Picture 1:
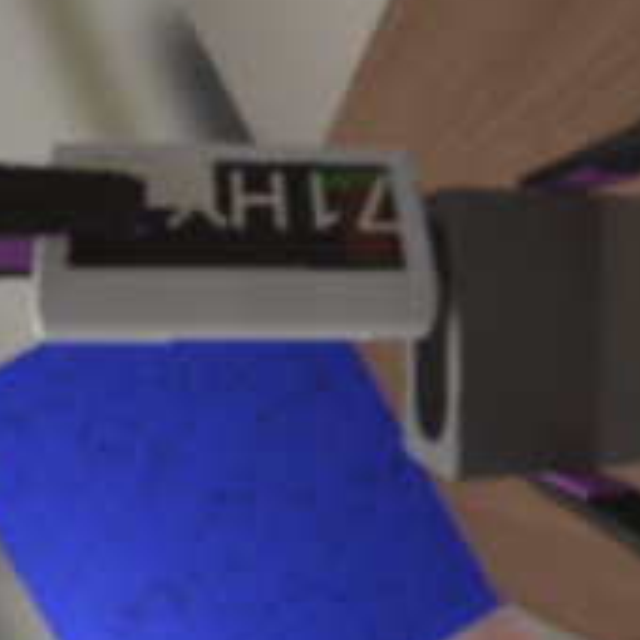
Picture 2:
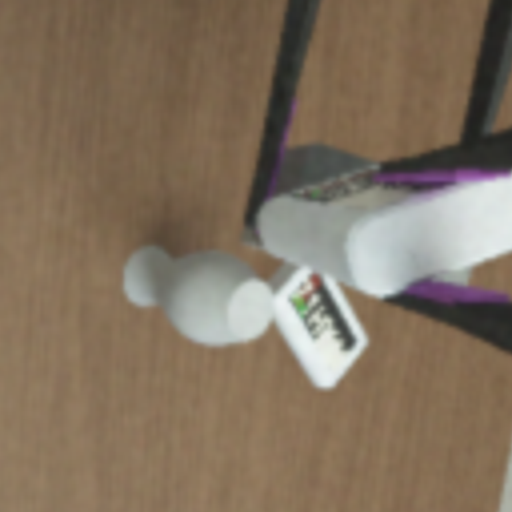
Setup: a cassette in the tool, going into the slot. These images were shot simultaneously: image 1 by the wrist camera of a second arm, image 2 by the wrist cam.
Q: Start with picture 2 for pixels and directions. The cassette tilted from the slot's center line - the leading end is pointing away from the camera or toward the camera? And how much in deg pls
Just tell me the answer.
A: 1° away
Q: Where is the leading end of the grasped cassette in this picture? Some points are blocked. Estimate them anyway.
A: (331, 210)
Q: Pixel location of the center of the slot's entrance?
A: (389, 225)
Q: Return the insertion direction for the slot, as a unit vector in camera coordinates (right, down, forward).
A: [-0.19, -0.03, 0.98]
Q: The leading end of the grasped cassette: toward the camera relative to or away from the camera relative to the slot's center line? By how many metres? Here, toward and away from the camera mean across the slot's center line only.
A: 0.015 m toward
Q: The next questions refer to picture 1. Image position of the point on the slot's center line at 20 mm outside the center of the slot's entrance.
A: (316, 332)
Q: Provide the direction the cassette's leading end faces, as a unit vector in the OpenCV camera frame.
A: [0.97, 0.00, 0.24]
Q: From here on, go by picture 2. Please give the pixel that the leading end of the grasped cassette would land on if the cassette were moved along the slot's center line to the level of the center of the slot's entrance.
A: (328, 210)
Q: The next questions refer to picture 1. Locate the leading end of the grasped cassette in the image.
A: (417, 240)
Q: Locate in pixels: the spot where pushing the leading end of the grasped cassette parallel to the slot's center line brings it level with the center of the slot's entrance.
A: (429, 240)
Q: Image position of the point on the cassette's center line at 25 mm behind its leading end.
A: (271, 237)
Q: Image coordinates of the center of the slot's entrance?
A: (430, 330)
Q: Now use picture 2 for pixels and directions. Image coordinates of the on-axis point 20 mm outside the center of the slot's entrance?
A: (424, 227)
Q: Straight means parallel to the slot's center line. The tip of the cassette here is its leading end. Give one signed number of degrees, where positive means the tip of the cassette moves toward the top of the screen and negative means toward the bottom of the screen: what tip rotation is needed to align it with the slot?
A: -2
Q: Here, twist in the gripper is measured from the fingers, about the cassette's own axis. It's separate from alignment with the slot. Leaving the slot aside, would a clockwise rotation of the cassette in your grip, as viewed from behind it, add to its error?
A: No
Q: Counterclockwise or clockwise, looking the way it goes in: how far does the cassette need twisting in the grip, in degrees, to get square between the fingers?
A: clockwise, 18 degrees
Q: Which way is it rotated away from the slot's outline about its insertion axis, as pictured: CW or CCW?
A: CCW
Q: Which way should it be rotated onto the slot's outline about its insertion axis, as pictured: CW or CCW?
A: CW
